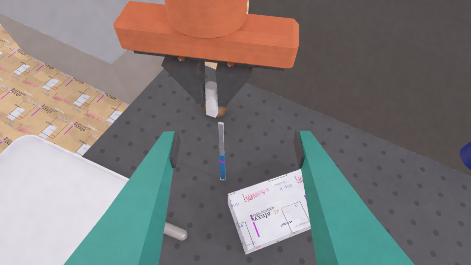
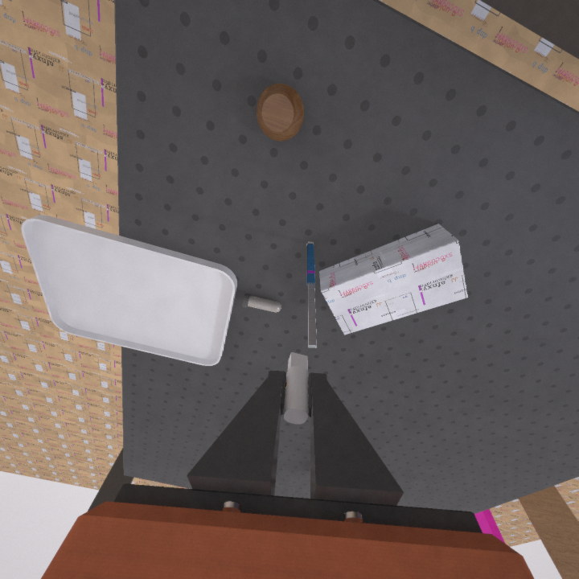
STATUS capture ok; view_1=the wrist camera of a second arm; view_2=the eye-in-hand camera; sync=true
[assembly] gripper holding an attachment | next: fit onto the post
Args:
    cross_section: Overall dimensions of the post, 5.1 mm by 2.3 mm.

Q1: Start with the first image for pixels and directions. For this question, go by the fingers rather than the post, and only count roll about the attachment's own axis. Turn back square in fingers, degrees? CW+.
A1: -15°
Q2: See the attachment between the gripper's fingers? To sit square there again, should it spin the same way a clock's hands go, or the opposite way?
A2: It should spin the opposite way to a clock's hands, by 15°.
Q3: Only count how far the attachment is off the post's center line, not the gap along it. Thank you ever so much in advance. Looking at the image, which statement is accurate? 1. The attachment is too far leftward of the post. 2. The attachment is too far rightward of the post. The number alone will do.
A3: 1
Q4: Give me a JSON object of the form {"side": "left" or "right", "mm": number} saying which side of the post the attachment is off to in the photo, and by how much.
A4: {"side": "left", "mm": 7}
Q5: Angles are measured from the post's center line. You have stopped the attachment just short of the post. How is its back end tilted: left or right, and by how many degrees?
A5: Right, 2°
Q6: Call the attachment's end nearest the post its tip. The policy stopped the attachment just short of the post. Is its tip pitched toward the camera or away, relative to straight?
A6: Its tip is pitched toward the camera.
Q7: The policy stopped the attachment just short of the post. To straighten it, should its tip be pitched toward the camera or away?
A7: Its tip should be pitched away from the camera.
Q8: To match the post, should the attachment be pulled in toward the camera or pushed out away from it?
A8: Pulled in
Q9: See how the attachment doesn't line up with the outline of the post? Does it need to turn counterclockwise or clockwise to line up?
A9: counterclockwise
